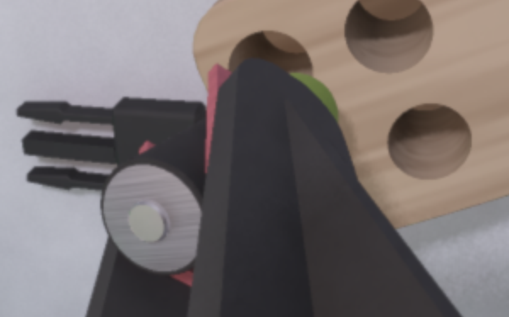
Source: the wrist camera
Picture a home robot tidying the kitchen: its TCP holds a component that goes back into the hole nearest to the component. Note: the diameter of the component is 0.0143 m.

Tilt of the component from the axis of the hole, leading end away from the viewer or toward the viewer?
Away
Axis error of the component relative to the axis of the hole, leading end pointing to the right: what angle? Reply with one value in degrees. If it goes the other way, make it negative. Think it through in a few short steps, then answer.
Leading end at [298, 113]
50 mm back along its center line: [151, 219]
If it were straight, that would be at [237, 290]
The difference has a component of 106.5 px to the left
At about 9.0 px/mm, that's 106.5 / 9.0 = 11.8 mm
Its rear end leans asin(11.8 / 50) = 14° that way, so its leading end points to the right
Final answer: 14
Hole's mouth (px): [270, 71]
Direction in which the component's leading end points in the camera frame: [0.42, -0.09, 0.90]
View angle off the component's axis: 24°
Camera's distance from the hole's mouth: 14.2 cm
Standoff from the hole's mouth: 13.1 mm
